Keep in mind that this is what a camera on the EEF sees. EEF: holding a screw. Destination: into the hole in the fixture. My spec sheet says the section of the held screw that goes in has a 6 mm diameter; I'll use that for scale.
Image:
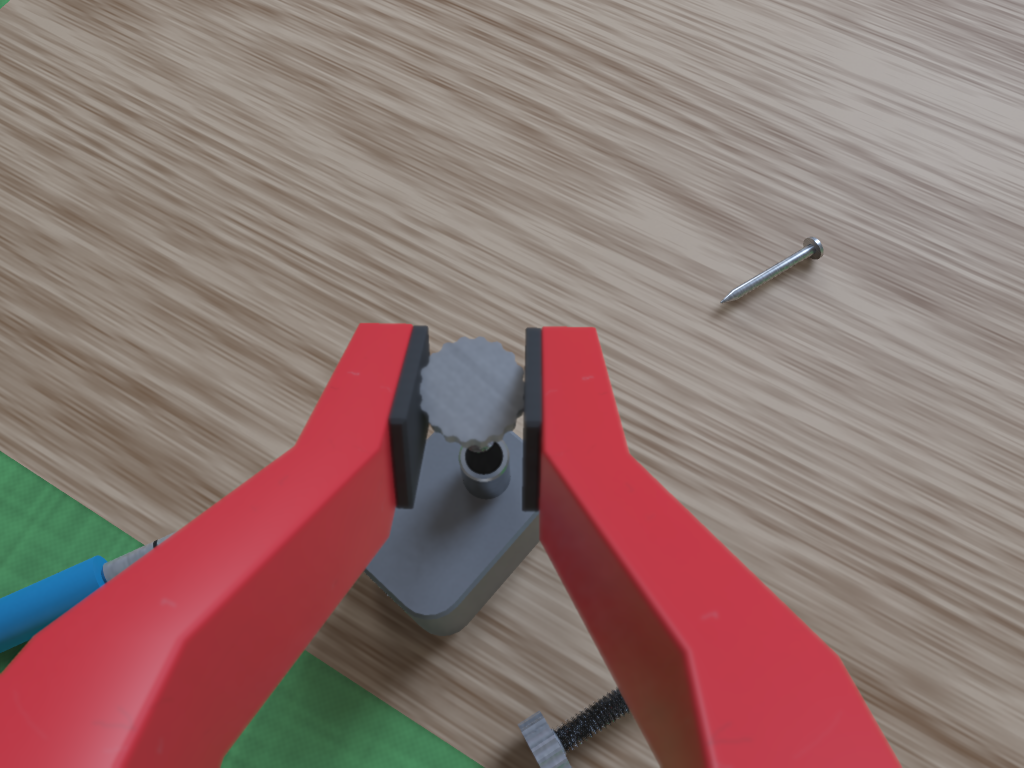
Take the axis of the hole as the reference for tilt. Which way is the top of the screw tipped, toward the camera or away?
toward
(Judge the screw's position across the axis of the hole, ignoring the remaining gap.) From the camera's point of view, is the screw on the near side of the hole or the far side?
The far side.
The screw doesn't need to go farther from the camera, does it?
No, it doesn't.
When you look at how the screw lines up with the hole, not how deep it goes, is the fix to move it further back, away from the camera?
No
